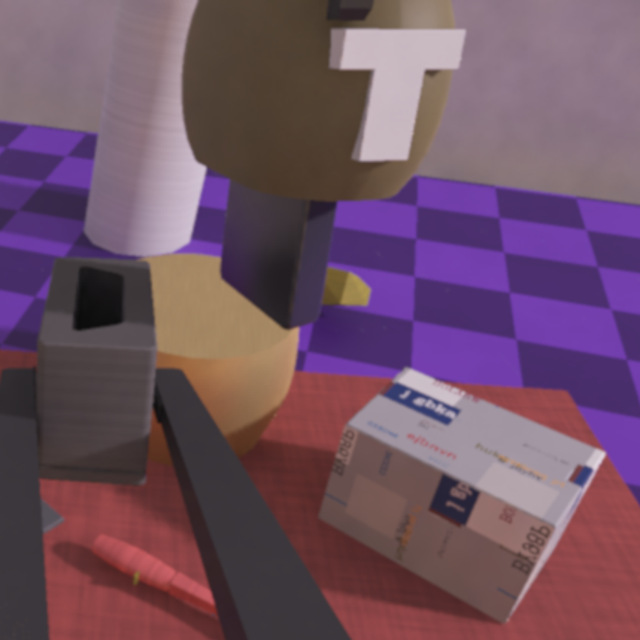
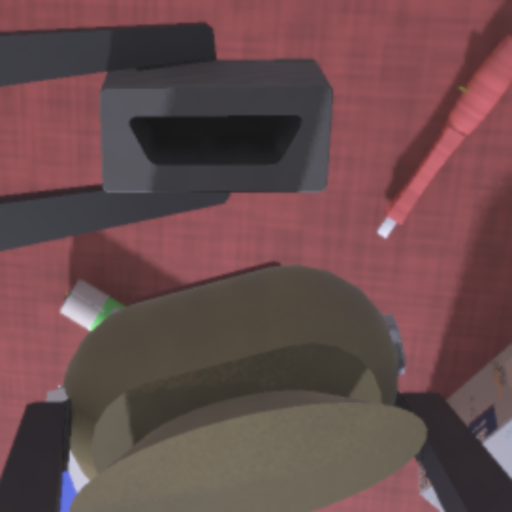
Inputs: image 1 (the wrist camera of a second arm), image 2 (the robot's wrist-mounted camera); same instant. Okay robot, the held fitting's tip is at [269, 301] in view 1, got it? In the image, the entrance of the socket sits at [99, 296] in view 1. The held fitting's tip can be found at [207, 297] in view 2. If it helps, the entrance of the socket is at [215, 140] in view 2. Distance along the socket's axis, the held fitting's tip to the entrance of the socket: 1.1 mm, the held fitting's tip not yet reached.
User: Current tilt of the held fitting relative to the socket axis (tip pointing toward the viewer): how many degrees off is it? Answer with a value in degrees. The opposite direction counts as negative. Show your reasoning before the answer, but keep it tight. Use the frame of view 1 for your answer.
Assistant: If it were straight, the held fitting would be seen about 68° from end-on
It's seen about 72° from end-on
Its rear end leans 72 - 68 = 4° away from the viewer, so its tip points toward the viewer
So: 4

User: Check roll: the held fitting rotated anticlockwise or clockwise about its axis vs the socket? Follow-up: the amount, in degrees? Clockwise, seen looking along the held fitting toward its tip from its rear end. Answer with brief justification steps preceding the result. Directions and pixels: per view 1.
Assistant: Across its tip, its midline runs from [249, 301] to [289, 300]
Matched to the socket, that would run from [248, 300] to [291, 302]
So it's rolled about 15° anticlockwise
So: 15° anticlockwise

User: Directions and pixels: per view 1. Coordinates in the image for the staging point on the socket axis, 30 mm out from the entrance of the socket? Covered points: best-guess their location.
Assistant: [108, 140]

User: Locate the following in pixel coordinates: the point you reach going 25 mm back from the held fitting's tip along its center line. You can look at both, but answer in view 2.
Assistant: [218, 347]

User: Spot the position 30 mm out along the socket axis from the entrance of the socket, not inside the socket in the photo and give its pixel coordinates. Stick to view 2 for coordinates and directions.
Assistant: [218, 184]

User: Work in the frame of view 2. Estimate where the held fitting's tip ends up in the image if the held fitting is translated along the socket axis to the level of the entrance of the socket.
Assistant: [207, 295]

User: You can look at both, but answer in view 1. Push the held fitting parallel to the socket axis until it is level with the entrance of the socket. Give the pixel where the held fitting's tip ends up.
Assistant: [268, 306]
